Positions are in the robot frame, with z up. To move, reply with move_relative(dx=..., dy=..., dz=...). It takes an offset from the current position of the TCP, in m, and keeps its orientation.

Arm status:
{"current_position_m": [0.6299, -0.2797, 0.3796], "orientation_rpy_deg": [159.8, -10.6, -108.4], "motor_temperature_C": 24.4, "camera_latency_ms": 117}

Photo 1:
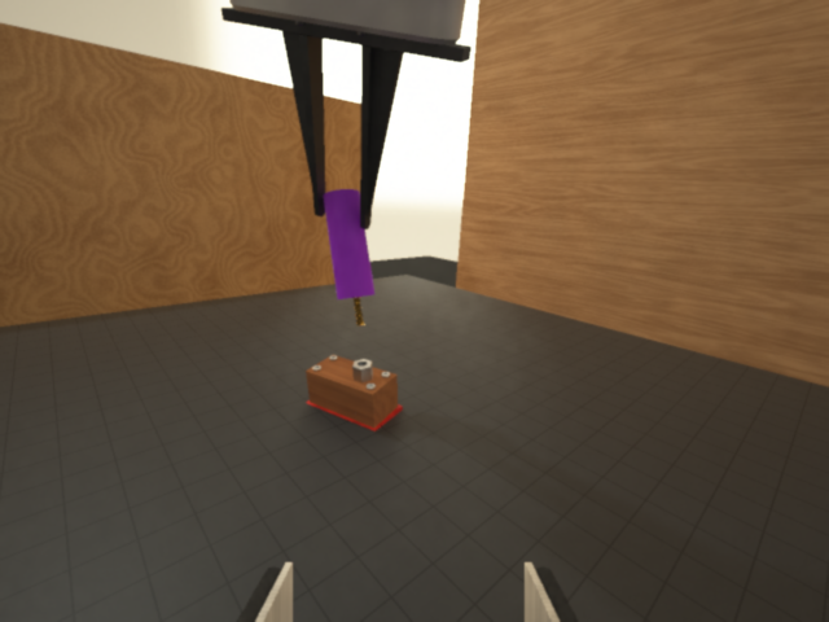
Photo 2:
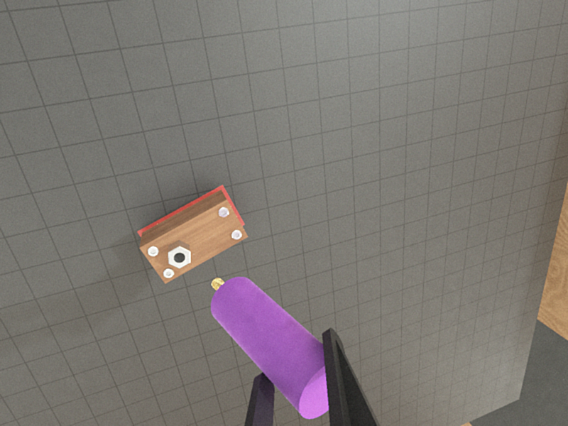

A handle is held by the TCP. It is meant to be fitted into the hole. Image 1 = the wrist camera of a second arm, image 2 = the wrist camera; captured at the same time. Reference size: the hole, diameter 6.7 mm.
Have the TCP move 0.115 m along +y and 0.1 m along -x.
move_relative(dx=-0.1000, dy=0.1150, dz=0.0000)
